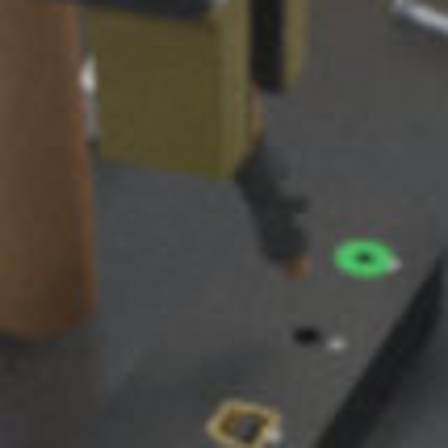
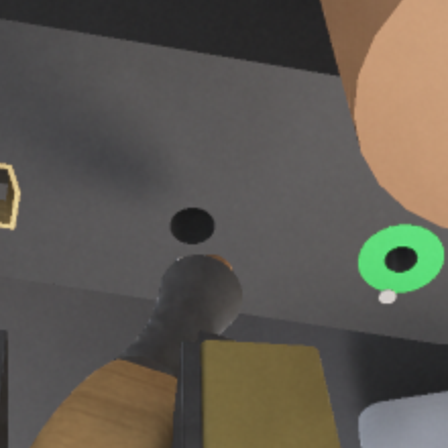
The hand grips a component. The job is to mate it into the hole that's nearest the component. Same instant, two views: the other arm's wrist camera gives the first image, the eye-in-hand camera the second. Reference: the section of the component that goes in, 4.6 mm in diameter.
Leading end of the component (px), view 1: (296,268)
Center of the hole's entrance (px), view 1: (307,336)
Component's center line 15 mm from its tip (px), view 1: (269,207)
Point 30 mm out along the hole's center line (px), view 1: (311,189)
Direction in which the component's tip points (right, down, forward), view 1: [0.38, 0.72, 0.58]
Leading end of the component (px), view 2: (213,273)
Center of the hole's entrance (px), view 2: (192,226)
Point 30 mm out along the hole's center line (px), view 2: (195,403)
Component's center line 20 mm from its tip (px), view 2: (168,350)
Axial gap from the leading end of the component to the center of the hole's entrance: 12 mm
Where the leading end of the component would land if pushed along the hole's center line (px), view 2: (210,207)
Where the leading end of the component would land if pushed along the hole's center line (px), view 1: (295,326)
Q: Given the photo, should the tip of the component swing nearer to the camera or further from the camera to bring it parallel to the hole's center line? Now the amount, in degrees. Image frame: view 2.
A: 16° nearer
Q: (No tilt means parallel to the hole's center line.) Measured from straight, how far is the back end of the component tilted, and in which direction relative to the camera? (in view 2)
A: 16°, toward the camera
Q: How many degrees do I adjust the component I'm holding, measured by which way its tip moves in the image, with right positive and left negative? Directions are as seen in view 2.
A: -13°
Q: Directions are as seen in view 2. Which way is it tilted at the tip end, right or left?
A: right
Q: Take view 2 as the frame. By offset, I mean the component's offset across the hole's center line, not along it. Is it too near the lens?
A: Yes
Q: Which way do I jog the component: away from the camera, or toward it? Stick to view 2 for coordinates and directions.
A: away
